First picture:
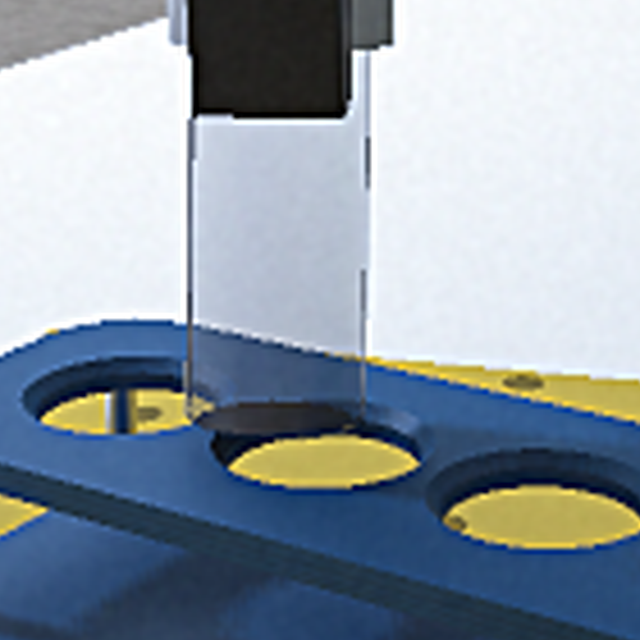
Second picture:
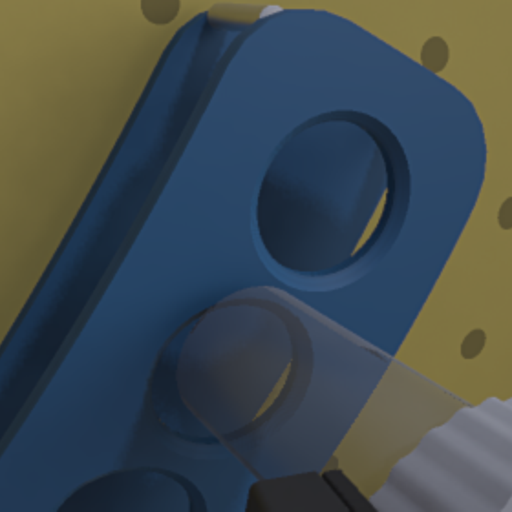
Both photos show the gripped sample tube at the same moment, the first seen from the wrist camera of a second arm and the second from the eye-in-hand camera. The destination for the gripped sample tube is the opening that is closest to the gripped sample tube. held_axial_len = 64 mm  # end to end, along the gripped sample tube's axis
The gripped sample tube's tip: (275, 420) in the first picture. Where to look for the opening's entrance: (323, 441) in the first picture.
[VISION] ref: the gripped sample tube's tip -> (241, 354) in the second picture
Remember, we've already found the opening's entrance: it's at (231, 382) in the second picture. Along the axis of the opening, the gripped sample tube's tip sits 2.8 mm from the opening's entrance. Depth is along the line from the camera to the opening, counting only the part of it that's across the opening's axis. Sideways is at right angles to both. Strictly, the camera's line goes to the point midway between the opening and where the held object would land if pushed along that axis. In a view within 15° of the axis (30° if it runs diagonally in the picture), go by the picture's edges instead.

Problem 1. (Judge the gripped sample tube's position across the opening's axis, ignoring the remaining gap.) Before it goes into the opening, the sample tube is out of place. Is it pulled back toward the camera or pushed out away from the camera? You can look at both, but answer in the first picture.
Pushed out
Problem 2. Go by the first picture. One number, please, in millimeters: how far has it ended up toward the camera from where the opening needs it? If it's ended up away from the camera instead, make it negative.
-1.0 mm
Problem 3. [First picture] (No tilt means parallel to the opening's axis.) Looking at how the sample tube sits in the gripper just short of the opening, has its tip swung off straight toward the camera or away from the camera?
Its tip has swung 8° toward the camera.
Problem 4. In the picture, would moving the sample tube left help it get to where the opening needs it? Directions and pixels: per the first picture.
No
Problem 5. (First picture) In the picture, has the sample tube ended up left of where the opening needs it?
Yes
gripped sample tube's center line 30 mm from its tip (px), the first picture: (278, 197)
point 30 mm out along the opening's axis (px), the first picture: (320, 225)
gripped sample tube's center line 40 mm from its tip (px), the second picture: (395, 475)
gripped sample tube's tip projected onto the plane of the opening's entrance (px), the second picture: (235, 347)
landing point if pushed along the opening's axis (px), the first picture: (276, 439)
